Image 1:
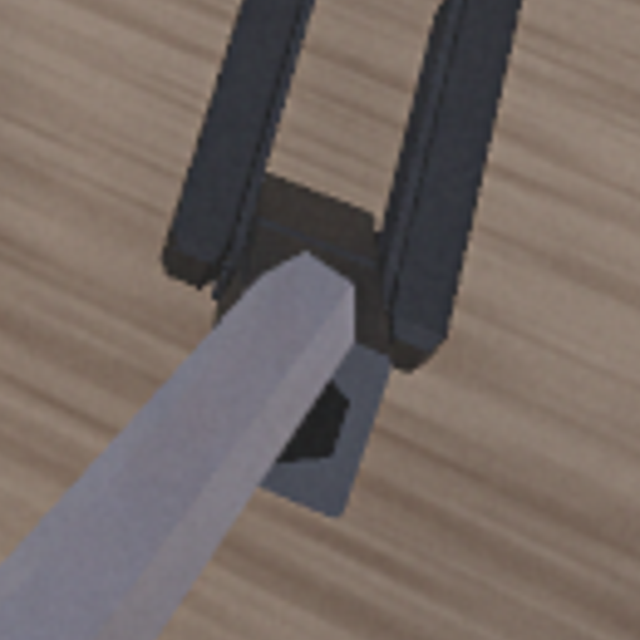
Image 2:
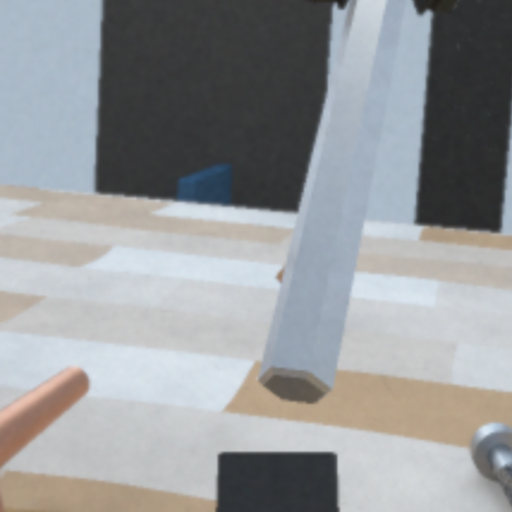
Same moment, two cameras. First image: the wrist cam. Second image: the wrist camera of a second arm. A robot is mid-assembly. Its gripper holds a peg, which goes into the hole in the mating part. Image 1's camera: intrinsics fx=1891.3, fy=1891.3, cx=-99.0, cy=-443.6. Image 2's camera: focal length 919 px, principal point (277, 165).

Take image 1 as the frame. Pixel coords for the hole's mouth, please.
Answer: (291, 409)
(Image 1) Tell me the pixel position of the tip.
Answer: (310, 304)
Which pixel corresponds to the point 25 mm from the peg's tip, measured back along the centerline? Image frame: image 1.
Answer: (214, 427)
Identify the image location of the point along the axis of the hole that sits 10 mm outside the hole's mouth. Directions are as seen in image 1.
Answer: (289, 466)
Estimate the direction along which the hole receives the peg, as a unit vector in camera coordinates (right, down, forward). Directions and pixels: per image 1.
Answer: [0.22, 0.05, 0.98]
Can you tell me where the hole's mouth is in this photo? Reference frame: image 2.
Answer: (277, 472)
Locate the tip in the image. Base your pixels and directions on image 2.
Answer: (293, 389)
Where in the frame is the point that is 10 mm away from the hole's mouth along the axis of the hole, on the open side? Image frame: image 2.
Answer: (277, 376)
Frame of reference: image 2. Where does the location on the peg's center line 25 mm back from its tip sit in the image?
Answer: (338, 181)
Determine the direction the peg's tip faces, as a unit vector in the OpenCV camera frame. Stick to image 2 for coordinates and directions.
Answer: [-0.21, 0.77, -0.60]
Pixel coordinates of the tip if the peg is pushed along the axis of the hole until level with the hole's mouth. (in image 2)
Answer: (294, 441)
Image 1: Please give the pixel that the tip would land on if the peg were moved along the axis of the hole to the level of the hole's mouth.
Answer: (310, 281)
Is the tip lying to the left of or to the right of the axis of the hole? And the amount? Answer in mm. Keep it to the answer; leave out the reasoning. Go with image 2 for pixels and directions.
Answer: Right, 1.6 mm
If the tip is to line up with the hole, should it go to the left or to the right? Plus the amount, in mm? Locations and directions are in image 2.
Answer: Left, 1.6 mm
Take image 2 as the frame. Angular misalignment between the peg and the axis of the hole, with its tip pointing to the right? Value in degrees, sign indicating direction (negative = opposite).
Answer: -12
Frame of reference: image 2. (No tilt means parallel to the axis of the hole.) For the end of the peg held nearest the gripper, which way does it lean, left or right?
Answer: right
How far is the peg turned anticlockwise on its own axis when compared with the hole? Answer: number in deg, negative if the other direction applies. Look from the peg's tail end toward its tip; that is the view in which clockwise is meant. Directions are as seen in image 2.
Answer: 20
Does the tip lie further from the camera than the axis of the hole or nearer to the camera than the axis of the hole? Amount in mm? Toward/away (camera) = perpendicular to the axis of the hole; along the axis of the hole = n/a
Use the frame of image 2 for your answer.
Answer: Nearer, 9.2 mm
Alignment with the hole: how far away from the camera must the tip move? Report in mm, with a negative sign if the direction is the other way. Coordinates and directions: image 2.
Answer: 9.2
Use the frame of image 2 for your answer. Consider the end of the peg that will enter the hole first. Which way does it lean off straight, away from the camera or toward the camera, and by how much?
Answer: Toward the camera, 3°
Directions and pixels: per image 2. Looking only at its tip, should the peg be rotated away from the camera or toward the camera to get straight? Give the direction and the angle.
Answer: Away from the camera, 3°
